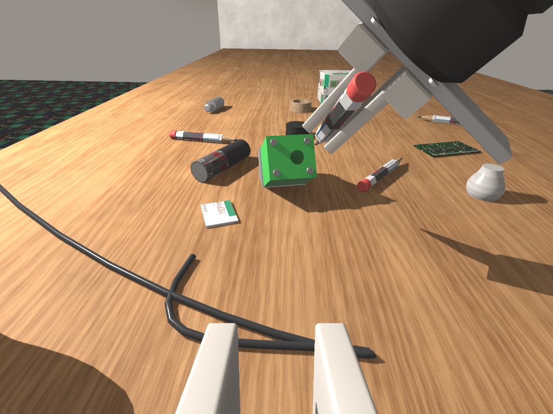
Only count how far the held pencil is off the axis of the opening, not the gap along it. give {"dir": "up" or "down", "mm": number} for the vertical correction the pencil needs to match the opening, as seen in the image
{"dir": "down", "mm": 2.7}

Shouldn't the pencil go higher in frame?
No

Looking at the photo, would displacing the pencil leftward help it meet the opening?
Yes

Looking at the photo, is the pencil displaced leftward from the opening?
No

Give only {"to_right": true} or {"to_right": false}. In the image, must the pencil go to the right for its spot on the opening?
{"to_right": false}

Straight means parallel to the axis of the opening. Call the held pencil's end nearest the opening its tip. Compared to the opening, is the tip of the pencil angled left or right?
Right.

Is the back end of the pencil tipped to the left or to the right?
left

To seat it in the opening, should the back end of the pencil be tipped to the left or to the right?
right

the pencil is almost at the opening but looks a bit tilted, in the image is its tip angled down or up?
its tip is angled down.

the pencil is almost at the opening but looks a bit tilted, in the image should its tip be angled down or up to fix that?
its tip should be angled up.
